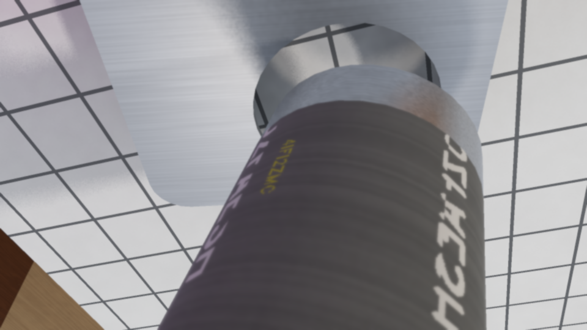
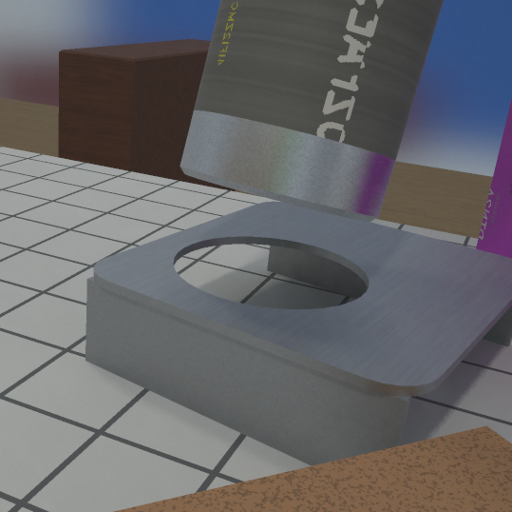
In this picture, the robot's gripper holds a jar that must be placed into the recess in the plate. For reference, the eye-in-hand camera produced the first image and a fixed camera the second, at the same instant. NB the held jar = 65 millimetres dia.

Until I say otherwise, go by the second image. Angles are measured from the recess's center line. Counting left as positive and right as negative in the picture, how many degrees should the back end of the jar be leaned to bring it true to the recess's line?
8°

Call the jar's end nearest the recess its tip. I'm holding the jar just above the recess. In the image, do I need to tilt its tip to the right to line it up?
Yes

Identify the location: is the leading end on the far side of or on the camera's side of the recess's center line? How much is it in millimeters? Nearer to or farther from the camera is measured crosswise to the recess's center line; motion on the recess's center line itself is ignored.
5.5 mm to the camera's side

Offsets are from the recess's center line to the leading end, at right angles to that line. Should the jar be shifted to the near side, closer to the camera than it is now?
No

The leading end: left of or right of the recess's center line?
left

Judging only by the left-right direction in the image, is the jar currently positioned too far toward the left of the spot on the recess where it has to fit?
Yes

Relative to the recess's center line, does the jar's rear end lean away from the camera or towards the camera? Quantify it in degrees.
13° away

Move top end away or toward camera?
toward

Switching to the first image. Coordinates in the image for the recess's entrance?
(346, 110)

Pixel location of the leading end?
(370, 154)

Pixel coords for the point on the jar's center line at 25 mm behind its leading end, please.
(356, 211)

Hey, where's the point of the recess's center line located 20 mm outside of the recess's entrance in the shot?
(351, 146)

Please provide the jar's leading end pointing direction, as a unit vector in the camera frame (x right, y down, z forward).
[0.27, -0.64, 0.72]

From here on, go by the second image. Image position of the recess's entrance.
(270, 268)

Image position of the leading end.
(276, 196)

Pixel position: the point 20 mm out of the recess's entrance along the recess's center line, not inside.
(277, 212)

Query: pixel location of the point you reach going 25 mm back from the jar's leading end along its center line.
(297, 119)

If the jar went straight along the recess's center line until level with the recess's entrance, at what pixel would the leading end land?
(266, 274)

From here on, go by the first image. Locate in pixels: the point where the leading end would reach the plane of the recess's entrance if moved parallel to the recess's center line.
(361, 105)

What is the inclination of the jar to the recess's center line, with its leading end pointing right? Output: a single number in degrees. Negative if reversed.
15

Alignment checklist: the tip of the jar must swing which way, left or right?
left
